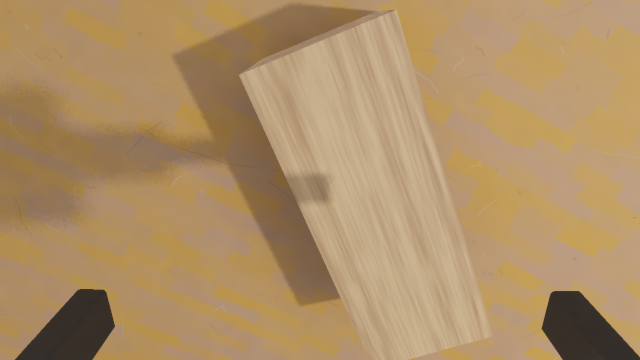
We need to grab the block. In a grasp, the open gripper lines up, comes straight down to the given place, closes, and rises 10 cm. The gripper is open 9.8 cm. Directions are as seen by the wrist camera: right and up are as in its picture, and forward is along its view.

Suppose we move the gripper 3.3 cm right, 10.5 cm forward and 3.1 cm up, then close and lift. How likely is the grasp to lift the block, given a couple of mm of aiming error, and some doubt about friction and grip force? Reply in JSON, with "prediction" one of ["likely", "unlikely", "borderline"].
{"prediction": "likely"}
